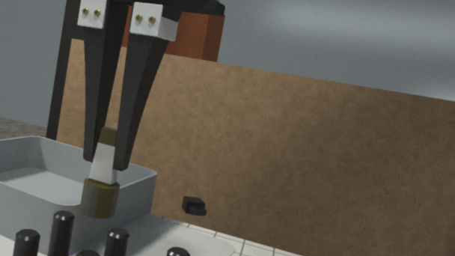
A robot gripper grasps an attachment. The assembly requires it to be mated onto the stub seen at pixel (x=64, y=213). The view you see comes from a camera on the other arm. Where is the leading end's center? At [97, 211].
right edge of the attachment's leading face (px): [115, 213]
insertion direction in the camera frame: [-0.16, 0.98, 0.07]
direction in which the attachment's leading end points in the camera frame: [-0.16, 0.98, 0.07]
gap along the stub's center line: 0.20 cm
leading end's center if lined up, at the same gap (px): [65, 210]
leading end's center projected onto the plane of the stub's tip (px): [96, 214]
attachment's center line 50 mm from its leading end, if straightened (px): [110, 130]

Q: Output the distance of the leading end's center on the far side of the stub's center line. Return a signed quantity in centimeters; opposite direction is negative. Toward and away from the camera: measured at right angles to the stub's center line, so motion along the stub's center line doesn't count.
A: 0.50

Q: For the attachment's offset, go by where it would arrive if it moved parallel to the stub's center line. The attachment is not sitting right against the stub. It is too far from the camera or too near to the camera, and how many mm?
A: Too far from the camera, by 5.0 mm.

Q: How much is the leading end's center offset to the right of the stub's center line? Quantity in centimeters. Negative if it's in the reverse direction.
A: 1.91

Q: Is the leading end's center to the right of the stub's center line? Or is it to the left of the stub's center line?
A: right
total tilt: 0°
